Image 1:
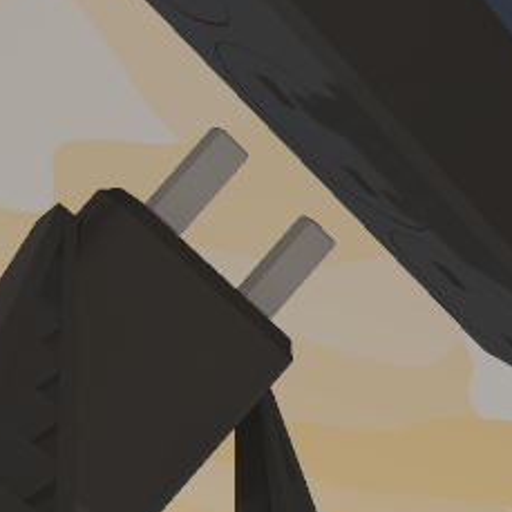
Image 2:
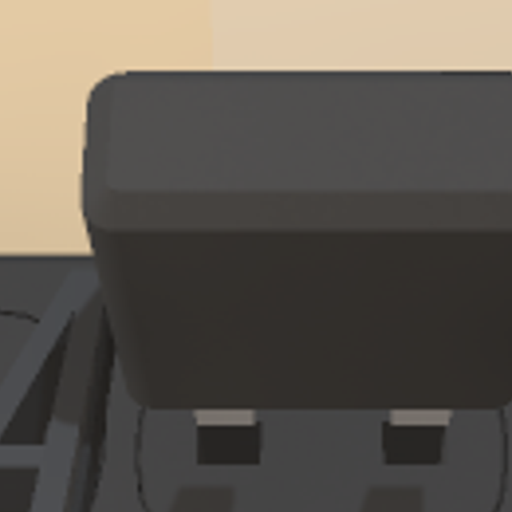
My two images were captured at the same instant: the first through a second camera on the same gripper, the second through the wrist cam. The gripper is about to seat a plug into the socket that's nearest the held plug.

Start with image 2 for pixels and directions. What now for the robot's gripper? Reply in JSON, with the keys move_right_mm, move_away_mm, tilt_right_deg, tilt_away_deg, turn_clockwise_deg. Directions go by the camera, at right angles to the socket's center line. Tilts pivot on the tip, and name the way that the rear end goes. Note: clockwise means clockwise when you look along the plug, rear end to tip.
{"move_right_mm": -0.1, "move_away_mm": 0.0, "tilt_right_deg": 0, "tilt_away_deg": 0, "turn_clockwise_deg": 0}
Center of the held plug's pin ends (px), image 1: [277, 185]
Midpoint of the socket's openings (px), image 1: [319, 137]
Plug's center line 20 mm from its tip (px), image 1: [194, 280]
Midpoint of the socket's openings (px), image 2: [321, 443]
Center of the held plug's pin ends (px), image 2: [322, 410]
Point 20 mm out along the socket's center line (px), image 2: [321, 375]
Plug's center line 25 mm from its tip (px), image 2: [322, 315]
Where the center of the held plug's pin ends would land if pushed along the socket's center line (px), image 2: [322, 442]
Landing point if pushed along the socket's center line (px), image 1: [319, 137]
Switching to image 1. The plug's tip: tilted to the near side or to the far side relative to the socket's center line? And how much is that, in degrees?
0°
